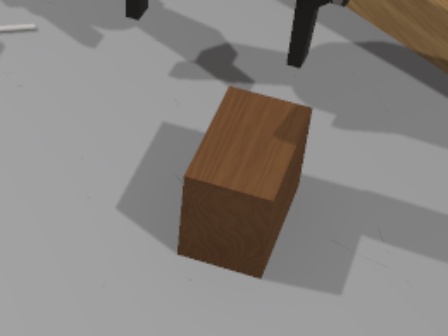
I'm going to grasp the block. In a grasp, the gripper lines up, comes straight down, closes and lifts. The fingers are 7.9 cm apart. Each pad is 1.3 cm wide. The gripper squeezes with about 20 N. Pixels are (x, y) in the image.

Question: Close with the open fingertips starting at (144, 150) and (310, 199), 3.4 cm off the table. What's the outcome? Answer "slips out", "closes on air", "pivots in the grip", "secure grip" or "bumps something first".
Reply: secure grip
